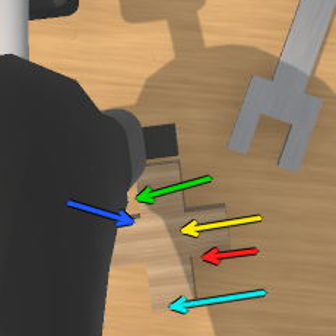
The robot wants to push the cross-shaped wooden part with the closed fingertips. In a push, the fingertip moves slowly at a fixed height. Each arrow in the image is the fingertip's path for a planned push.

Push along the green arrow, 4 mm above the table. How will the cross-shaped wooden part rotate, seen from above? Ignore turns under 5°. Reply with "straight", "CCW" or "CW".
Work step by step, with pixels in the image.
The push goes from [209, 178] to [139, 198].
In the image, it goes mostly left.
The center of mass is at [166, 234].
The push's line passes above the center of mass.
Pushing left, above the center of mass, turns it counterclockwise.
Answer: CCW
